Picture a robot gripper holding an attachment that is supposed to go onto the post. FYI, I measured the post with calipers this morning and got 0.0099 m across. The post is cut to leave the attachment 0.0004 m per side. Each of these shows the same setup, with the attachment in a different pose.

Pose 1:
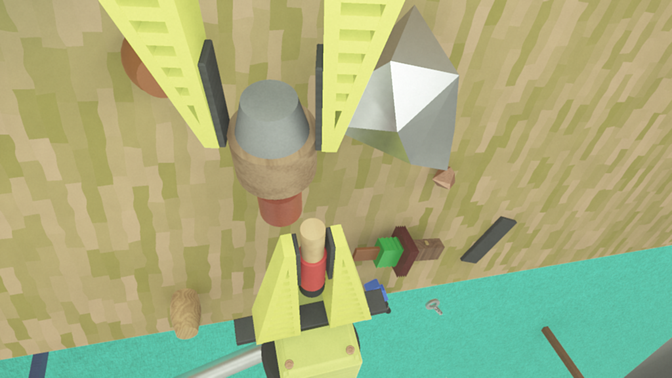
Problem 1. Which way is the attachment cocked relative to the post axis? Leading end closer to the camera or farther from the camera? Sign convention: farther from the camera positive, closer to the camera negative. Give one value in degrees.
1
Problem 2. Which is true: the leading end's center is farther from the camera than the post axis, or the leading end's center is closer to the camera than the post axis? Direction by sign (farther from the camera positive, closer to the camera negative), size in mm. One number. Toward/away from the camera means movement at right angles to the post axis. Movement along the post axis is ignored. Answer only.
7
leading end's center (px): (281, 208)
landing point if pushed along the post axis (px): (281, 214)
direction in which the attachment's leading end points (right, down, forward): [-0.05, 0.55, 0.83]

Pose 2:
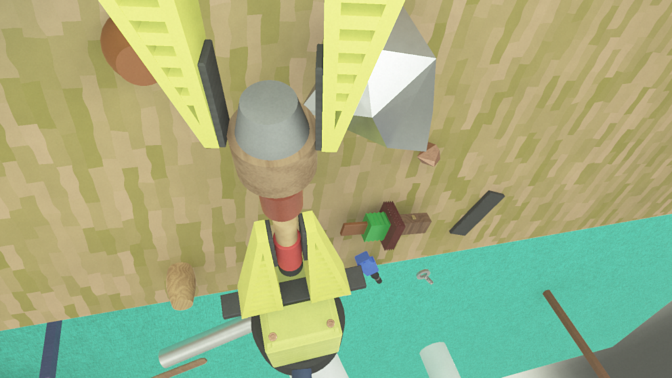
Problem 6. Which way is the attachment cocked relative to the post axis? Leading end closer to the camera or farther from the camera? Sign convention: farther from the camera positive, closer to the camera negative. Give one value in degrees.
0
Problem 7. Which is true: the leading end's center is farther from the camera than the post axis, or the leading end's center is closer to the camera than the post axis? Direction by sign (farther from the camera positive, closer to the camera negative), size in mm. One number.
0
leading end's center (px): (282, 203)
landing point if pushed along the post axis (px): (283, 215)
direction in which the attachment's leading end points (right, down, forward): [-0.04, 0.51, 0.86]

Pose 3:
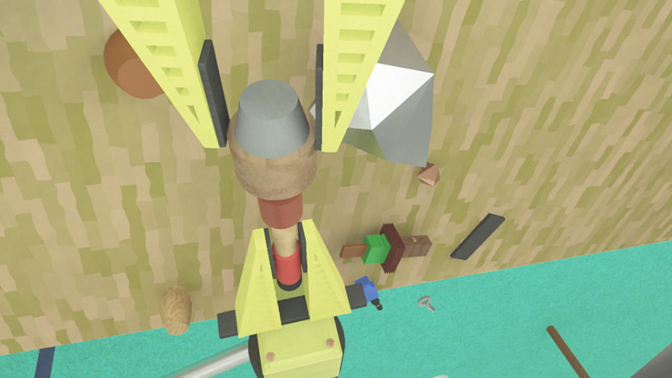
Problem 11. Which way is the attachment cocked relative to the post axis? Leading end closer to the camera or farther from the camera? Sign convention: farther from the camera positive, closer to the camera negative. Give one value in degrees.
0
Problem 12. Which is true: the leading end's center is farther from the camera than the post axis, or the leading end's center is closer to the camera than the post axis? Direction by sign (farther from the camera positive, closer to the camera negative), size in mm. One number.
0
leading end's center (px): (281, 211)
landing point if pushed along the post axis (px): (283, 223)
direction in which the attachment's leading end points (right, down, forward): [-0.04, 0.57, 0.82]
